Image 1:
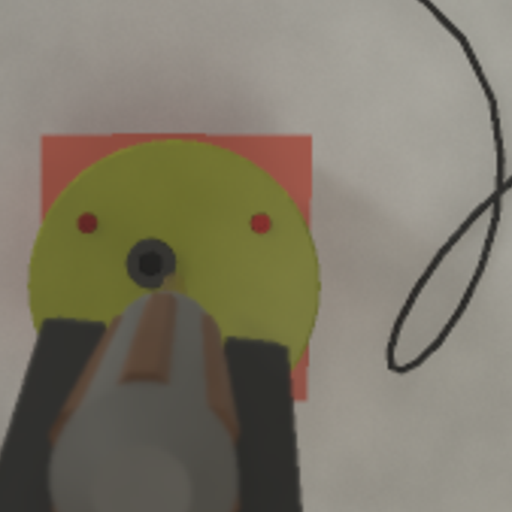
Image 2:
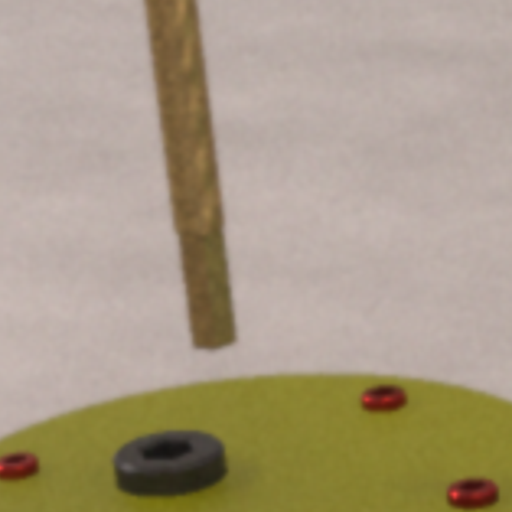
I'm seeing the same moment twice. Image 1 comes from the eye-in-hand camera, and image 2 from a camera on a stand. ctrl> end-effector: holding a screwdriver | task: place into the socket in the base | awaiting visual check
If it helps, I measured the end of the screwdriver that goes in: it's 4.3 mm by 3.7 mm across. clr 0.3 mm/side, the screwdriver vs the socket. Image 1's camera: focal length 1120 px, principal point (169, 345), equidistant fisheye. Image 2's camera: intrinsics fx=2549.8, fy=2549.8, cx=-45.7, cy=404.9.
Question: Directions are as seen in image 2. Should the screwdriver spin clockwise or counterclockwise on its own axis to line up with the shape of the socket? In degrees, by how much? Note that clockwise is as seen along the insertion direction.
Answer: Can't tell exactly from this view: probably between 16.0 degrees clockwise and 14.0 degrees counterclockwise. A closer look or another angle would help.

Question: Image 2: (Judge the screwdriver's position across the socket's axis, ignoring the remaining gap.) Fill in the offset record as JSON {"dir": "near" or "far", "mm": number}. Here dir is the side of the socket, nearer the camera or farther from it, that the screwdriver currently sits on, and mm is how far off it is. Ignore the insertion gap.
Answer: {"dir": "near", "mm": 2}

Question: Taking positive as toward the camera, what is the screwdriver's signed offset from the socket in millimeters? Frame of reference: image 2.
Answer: +2 mm

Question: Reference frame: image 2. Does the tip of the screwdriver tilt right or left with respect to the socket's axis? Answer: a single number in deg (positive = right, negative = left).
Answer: 0.3

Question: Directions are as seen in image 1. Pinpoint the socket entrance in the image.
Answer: (150, 264)

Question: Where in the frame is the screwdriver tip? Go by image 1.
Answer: (174, 282)

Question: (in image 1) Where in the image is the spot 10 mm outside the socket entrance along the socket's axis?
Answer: (149, 269)

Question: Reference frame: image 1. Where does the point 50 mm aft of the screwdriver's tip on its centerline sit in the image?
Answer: (169, 317)

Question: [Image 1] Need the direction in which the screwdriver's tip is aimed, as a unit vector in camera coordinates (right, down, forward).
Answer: [0.02, -0.15, 0.99]

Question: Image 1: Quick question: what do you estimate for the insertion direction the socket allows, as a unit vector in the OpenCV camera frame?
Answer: [0.02, -0.17, 0.99]

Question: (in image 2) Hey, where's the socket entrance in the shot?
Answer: (168, 448)

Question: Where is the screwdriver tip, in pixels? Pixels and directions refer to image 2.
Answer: (214, 343)

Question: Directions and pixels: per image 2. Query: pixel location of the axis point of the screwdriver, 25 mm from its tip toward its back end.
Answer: (176, 48)

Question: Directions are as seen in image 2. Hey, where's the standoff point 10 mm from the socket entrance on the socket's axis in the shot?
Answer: (153, 337)

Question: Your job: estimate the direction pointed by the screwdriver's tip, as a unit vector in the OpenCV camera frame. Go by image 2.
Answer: [0.15, 0.94, 0.30]

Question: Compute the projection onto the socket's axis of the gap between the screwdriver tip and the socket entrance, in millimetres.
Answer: 9 mm

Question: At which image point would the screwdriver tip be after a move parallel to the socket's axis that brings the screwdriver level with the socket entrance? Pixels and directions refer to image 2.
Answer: (227, 448)

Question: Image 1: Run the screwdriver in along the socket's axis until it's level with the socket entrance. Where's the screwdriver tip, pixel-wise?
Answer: (175, 277)
